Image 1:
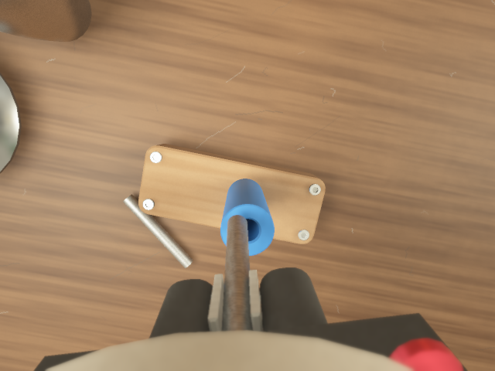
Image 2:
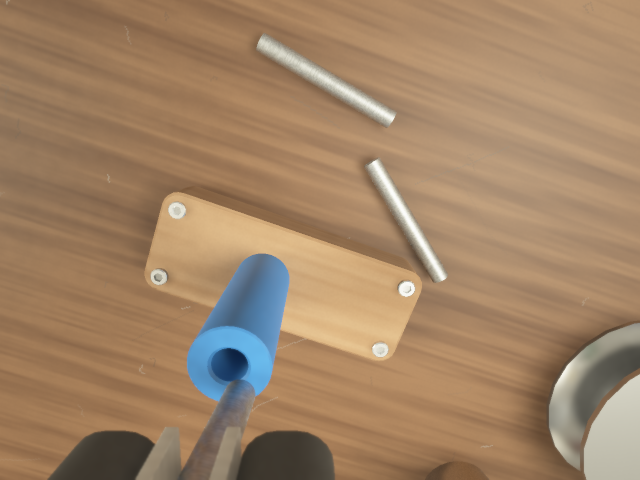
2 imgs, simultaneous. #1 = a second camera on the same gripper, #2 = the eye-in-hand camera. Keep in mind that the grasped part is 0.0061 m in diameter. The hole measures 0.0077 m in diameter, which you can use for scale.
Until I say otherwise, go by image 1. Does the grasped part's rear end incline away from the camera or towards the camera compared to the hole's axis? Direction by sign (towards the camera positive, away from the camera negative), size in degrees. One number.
-12.3

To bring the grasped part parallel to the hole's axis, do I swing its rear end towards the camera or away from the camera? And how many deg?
towards, 12.3°

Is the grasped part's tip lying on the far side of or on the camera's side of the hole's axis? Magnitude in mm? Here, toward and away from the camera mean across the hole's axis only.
camera's side, 3.6 mm

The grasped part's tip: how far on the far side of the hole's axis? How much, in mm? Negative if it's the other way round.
-3.6
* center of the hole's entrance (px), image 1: (247, 230)
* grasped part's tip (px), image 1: (237, 223)
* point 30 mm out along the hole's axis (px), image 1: (250, 270)
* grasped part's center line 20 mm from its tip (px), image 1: (237, 261)
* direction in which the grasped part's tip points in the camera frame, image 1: [-0.01, -0.39, 0.92]
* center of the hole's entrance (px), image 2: (229, 366)
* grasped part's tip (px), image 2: (239, 394)
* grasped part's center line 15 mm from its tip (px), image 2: (224, 430)
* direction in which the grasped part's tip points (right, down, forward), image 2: [-0.01, -0.04, 1.00]
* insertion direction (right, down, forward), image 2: [0.01, -0.25, 0.97]
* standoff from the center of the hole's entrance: 3.8 mm
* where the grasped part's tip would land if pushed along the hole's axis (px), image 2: (243, 383)
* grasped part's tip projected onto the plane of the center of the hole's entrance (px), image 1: (237, 220)

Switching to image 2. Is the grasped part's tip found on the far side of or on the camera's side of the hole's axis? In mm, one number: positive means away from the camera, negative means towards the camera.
2.8

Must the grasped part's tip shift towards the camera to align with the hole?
yes
